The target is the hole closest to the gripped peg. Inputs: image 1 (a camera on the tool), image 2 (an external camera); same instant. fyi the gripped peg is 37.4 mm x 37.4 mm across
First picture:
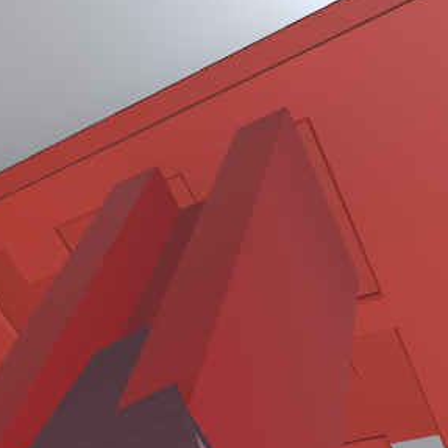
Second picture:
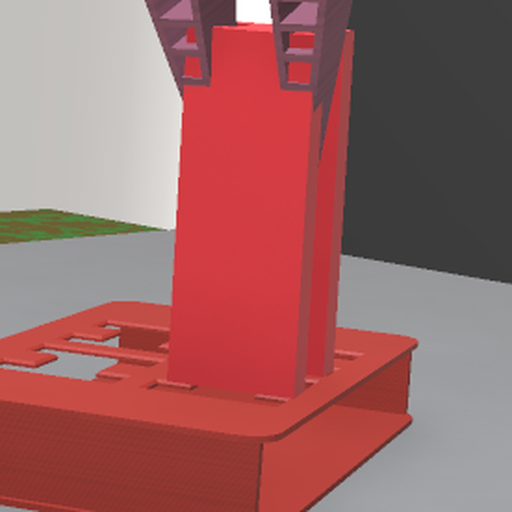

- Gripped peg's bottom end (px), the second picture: [252, 375]
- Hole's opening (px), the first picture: [254, 246]
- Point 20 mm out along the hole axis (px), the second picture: [236, 314]
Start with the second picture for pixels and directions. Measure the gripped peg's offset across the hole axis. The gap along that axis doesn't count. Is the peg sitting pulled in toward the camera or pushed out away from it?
Pulled in toward the camera, 1.4 mm.
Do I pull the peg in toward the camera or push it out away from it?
Push it out away from the camera, 1.4 mm.
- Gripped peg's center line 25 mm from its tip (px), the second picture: [257, 289]
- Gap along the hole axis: 0.31 cm
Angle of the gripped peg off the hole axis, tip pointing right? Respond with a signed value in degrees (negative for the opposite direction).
1
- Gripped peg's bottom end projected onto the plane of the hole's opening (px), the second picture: [251, 386]
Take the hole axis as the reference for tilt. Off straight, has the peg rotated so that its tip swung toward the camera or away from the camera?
Away from the camera
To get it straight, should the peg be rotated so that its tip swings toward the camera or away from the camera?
Toward the camera
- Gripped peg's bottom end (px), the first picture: [237, 231]
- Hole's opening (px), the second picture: [231, 383]
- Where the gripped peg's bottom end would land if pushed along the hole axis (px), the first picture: [240, 223]
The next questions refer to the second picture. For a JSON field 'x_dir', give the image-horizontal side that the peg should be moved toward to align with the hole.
left
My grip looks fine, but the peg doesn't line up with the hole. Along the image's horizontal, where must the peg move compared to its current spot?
To the left of it.
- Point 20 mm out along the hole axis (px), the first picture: [234, 299]
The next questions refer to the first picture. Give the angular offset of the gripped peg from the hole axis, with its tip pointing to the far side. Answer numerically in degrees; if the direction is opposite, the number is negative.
2
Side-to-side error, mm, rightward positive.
-4.5 mm
